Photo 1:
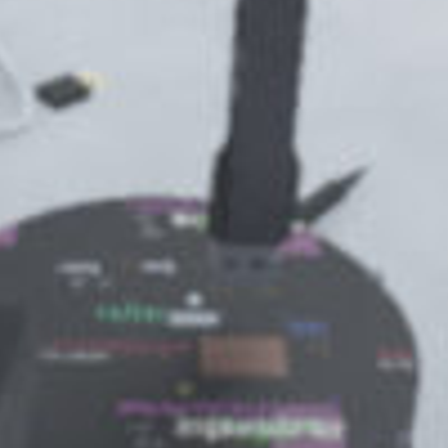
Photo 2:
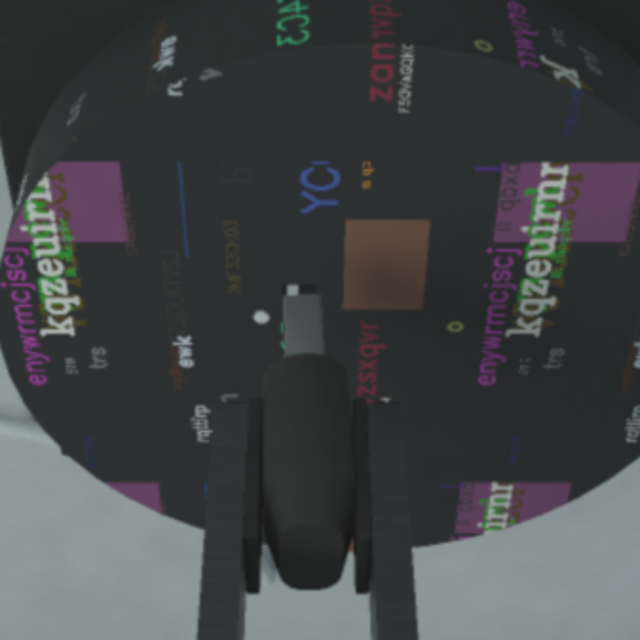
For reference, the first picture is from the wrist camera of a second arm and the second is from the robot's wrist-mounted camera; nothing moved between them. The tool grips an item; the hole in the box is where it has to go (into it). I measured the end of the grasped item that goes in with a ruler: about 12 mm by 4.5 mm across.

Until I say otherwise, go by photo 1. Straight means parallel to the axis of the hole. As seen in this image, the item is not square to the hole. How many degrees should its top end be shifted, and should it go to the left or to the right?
3 degrees, to the left
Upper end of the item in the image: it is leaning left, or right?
right
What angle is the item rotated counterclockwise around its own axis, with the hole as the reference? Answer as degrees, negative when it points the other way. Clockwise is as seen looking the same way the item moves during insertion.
0
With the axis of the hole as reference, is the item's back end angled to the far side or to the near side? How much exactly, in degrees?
Near side, 1°
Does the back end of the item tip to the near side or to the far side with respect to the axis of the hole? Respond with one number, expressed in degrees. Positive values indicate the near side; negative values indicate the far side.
1
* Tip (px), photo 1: (241, 279)
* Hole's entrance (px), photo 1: (194, 317)
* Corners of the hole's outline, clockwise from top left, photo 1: (163, 309), (224, 310), (225, 326), (163, 324)
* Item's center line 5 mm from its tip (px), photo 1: (244, 259)
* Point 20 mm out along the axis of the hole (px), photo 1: (200, 236)
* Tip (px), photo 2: (302, 328)
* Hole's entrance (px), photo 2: (299, 315)
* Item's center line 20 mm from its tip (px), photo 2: (307, 454)
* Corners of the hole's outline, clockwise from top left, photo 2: (281, 283), (317, 283), (316, 346), (282, 346)
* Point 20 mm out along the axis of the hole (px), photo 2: (298, 433)
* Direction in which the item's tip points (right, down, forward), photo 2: [-0.03, -0.62, 0.79]
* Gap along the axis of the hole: 10.4 mm
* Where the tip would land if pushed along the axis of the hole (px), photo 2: (302, 270)
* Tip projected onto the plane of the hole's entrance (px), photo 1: (237, 320)
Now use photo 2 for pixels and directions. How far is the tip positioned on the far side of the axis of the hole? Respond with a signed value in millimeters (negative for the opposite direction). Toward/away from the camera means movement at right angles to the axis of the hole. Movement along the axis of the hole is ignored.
-8.5
